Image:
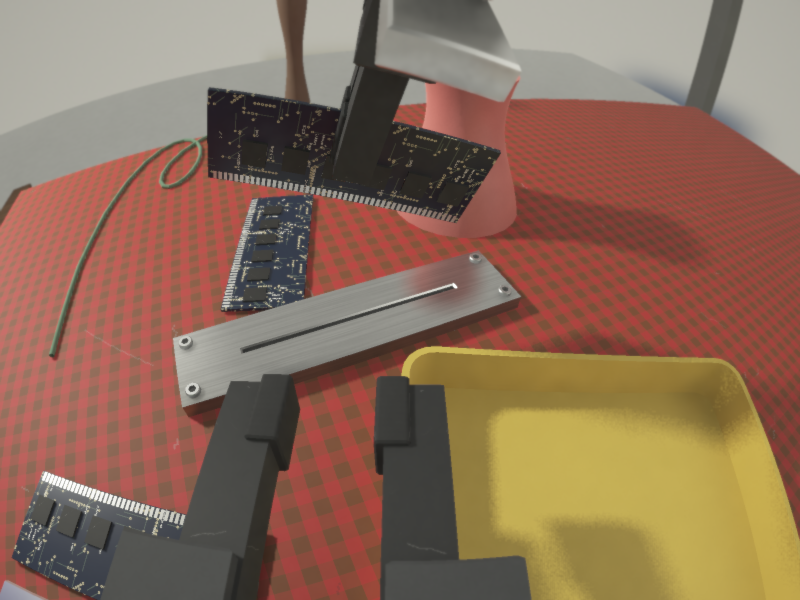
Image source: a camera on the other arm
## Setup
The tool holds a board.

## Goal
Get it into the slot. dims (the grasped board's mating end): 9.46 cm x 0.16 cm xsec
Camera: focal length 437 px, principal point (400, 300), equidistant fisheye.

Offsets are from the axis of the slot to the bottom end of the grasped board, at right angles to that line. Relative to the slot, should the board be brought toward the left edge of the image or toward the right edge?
It should be brought toward the right edge.
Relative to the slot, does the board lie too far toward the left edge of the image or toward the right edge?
It lies too far toward the left edge.
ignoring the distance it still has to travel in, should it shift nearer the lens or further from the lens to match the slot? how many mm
nearer the lens, 14.6 mm
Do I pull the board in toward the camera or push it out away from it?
Pull it in toward the camera, 14.6 mm.
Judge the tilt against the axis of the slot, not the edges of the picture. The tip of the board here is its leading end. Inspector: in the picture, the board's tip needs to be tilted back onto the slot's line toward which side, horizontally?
Right
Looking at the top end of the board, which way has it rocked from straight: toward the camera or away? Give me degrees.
Toward the camera, 16°
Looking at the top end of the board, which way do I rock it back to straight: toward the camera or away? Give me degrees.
Away from the camera, 16°
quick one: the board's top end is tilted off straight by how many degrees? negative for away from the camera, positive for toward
+16°
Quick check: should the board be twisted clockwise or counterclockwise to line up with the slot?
counterclockwise
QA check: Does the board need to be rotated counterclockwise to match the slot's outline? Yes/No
Yes
